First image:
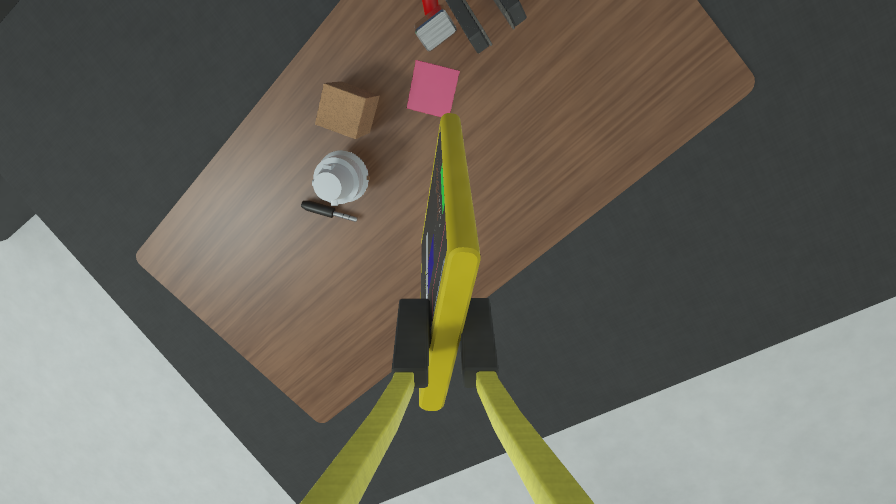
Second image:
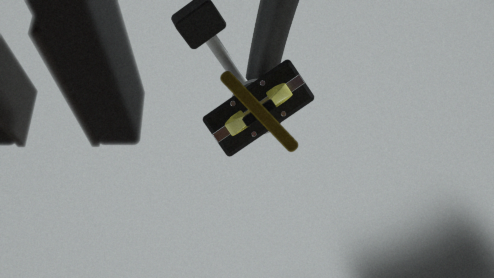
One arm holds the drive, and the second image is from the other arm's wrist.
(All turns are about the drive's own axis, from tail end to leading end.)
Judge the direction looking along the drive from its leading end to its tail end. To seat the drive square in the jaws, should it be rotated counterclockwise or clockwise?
clockwise
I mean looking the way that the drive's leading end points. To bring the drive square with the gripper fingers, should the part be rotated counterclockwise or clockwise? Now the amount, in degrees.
counterclockwise, 9.4°
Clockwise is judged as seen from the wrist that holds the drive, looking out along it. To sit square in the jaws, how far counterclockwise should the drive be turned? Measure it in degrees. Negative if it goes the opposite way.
9.4
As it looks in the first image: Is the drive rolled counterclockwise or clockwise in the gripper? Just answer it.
clockwise
